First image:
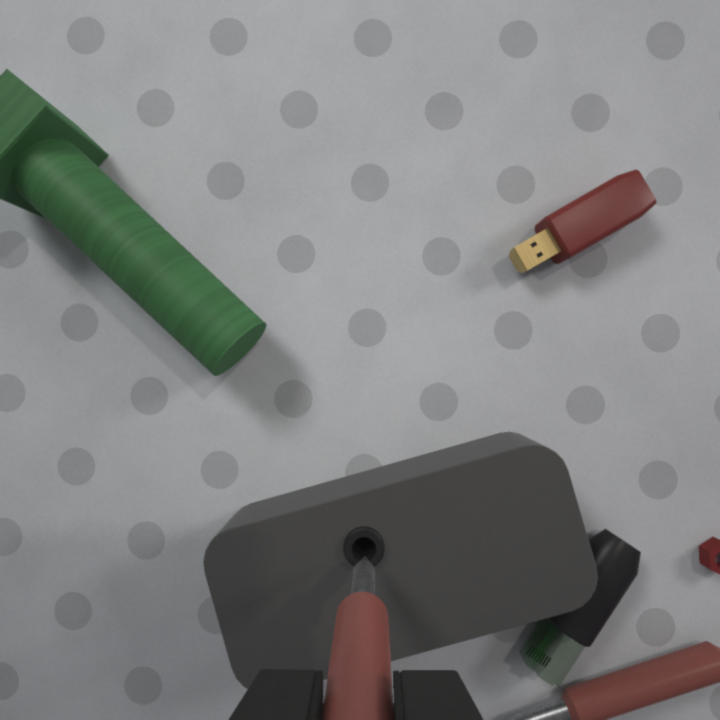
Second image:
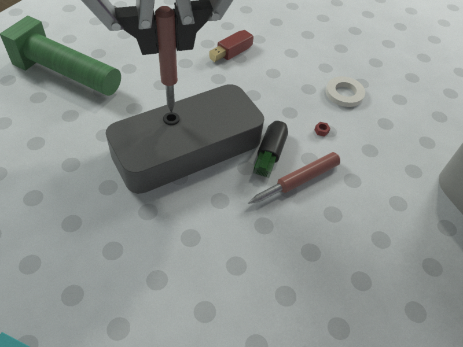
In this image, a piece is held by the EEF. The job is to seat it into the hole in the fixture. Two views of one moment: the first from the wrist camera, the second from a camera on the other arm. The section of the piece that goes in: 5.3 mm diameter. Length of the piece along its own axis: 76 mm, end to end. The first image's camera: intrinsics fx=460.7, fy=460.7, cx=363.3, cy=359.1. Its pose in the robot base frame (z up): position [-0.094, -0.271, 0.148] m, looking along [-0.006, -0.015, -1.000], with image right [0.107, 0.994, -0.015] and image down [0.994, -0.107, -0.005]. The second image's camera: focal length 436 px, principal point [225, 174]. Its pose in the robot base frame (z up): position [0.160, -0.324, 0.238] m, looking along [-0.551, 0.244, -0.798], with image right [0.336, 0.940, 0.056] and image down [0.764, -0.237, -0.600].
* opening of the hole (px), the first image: [364, 549]
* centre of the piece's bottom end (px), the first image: [364, 558]
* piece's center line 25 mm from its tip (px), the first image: [362, 610]
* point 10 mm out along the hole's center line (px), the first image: [363, 565]
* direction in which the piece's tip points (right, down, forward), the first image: [0.02, 0.00, 1.00]
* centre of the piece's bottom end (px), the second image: [171, 112]
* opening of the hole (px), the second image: [171, 117]
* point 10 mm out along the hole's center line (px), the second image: [170, 106]
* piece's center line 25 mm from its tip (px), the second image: [169, 83]
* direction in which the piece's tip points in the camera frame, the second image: [-0.05, 0.60, 0.80]
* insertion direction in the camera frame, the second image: [-0.06, 0.60, 0.80]
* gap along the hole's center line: 5.2 mm
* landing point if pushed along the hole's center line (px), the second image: [171, 117]
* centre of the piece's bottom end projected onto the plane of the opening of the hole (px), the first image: [364, 549]
